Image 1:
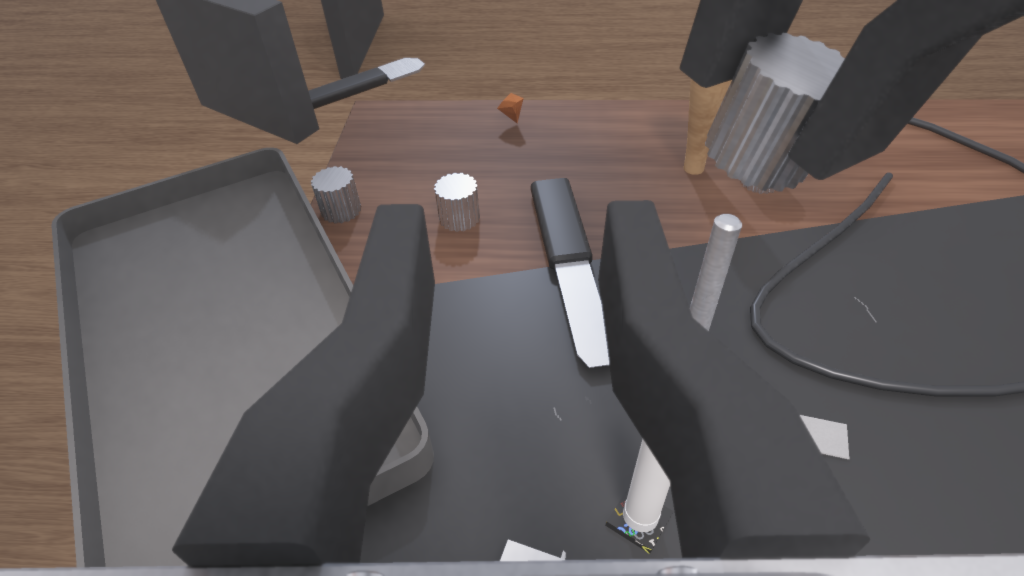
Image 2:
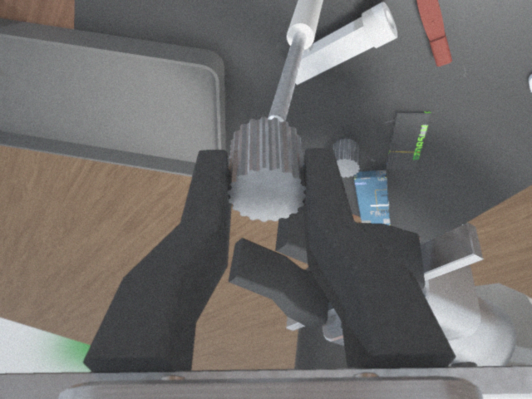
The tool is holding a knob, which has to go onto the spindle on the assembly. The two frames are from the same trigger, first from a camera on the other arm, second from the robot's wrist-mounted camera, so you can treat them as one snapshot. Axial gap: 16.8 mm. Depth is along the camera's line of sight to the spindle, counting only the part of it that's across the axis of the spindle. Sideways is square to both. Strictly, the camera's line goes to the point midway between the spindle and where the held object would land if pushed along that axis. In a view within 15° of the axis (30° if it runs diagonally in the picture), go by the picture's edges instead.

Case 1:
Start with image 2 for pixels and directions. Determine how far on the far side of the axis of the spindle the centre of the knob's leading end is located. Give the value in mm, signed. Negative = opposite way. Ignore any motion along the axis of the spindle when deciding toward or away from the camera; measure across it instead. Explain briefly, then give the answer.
Image 2: leading end at (266, 145), spindle at (275, 124)
Image 1: leading end at (755, 155), spindle at (729, 219)
Let g be the gap along the axis, d the offset away from image 2's camera, and s the offset to the right in image 2
s ≈ -1.0 mm
In image 2 it looks 7.8 mm out along the axis: 0.62 g + 0.79 d = 7.8
In image 1 it looks 15.7 mm out along the axis: 0.84 g - 0.38 d - 0.39 s = 15.7
Solving: g = 16.7 mm, d = -3.3 mm
Final answer: -3.3
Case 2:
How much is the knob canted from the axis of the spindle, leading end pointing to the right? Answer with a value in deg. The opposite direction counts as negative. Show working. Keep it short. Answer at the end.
Leading end at (266, 145)
20 mm back along its center line: (267, 187)
If it were straight, that would be at (254, 187)
The difference has a component of 12.6 px to the right
At about 3.23 px/mm, that's 12.6 / 3.23 = 3.9 mm
Its back end leans asin(3.9 / 20) = 11° that way, so its leading end points to the left
Final answer: -11
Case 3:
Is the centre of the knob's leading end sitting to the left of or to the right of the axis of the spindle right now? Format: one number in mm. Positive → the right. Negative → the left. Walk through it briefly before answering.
Leading end at (266, 145), spindle at (275, 124)
Gap along the axis ≈ 16.8 mm
Pushed straight on, it lands at (274, 116)
Its miss has a component of 2.8 px to the left
Scale that way ≈ 2.68 px/mm
Offset = 2.8 / 2.68 = 1.0 mm
Final answer: -1.0
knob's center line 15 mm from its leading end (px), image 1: (785, 101)
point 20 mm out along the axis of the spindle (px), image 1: (750, 147)
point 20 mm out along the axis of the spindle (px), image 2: (265, 159)
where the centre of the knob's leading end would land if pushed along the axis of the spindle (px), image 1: (737, 214)
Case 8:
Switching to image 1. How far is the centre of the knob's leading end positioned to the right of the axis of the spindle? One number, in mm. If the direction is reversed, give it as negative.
1.6
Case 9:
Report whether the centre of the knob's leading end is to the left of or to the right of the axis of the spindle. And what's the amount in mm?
right, 1.6 mm
